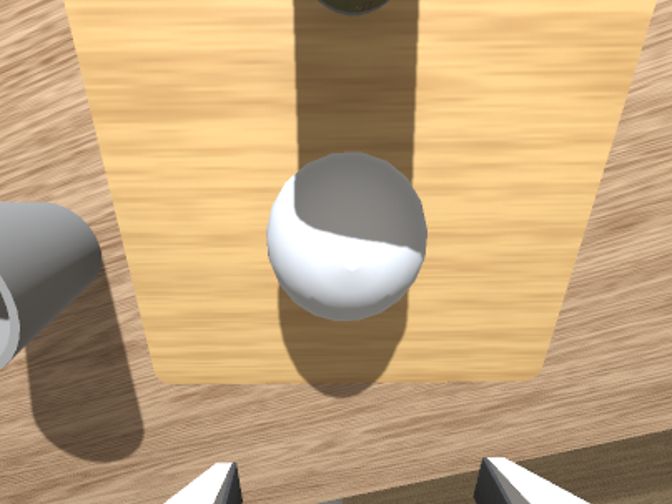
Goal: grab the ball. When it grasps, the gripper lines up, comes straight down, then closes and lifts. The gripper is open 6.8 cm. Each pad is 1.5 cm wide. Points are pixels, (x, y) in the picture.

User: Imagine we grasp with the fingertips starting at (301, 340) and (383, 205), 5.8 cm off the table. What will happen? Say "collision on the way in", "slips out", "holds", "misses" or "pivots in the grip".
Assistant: collision on the way in
